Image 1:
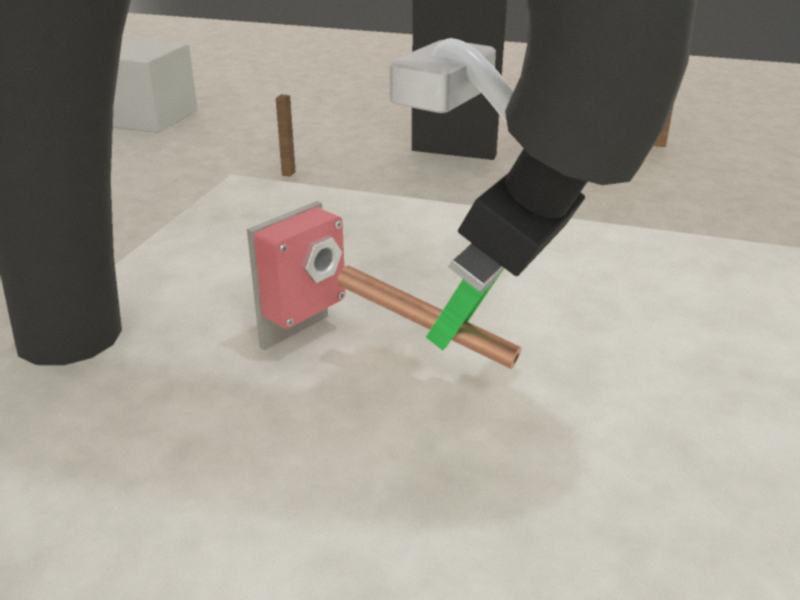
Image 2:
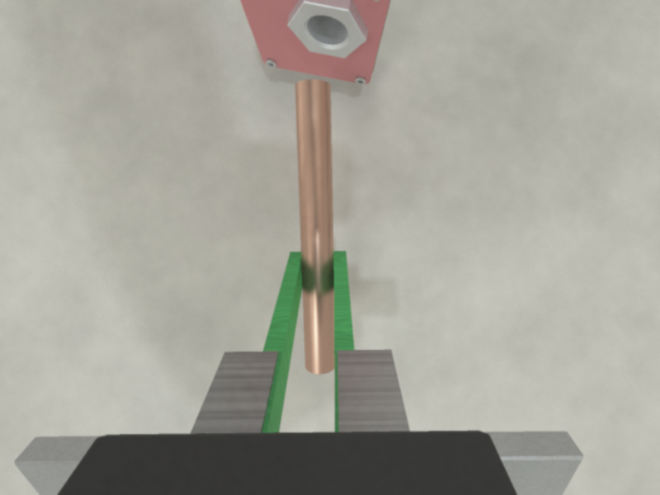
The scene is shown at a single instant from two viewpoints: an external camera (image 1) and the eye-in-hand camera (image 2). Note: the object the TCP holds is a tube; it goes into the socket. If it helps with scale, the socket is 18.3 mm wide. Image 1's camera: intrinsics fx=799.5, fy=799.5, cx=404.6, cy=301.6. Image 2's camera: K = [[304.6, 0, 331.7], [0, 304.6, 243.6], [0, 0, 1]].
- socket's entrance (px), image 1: (324, 260)
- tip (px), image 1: (344, 275)
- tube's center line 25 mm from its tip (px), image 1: (373, 289)
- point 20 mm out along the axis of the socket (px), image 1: (343, 269)
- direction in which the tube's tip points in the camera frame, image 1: [-0.85, -0.40, 0.34]
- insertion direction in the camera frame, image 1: [-0.74, -0.36, 0.58]
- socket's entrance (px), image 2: (326, 33)
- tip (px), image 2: (312, 86)
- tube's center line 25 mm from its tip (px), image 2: (314, 143)
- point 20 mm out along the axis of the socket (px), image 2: (318, 78)
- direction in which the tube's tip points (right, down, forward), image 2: [-0.02, -0.99, -0.16]
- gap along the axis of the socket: 22.4 mm
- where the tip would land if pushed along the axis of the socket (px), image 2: (322, 37)
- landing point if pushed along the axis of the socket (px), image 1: (322, 265)
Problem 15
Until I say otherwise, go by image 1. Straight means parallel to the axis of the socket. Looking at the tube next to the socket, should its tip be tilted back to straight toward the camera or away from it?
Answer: Its tip should be tilted back away from the camera.
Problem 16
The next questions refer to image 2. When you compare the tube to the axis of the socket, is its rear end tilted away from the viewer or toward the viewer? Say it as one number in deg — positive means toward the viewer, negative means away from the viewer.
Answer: -8
